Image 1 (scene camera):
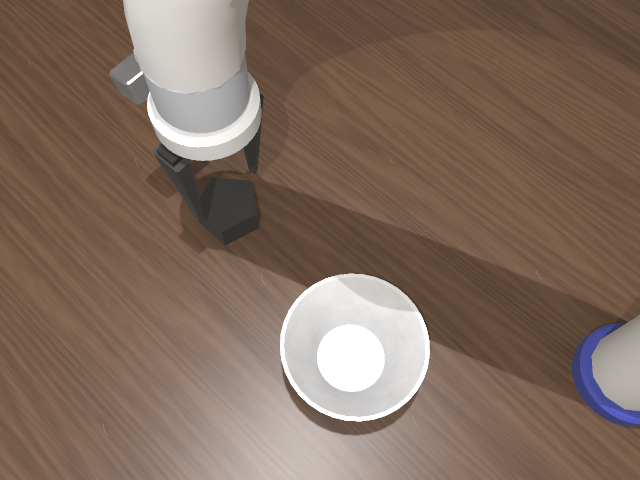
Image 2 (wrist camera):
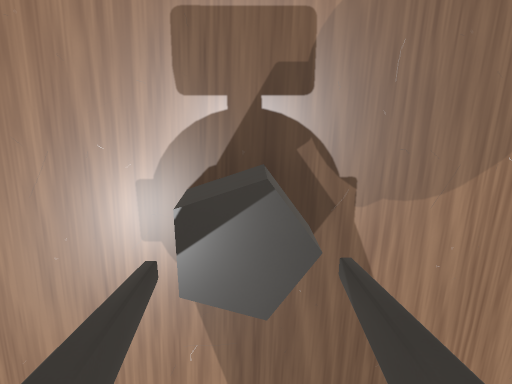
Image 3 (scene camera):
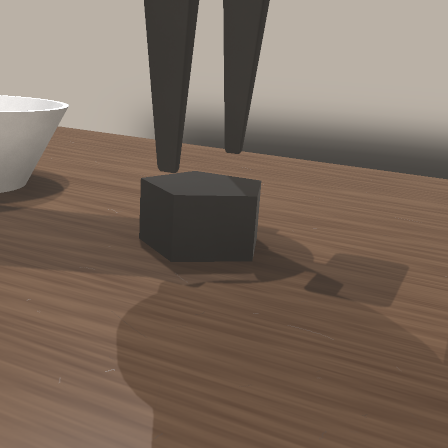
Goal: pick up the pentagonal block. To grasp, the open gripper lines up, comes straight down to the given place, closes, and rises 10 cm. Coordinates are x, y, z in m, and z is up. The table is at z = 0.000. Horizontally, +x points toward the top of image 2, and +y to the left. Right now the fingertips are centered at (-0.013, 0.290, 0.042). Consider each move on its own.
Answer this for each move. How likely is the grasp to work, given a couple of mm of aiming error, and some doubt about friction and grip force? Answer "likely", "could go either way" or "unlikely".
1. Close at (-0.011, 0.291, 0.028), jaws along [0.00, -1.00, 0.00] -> could go either way
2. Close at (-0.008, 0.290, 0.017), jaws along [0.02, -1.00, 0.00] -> likely
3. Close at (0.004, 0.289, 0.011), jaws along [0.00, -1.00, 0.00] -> likely
